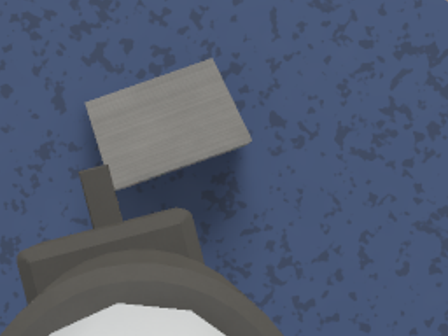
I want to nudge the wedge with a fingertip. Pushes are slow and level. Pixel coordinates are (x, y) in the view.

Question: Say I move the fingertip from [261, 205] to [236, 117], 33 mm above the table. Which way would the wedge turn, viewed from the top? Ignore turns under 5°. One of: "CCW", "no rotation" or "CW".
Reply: CCW
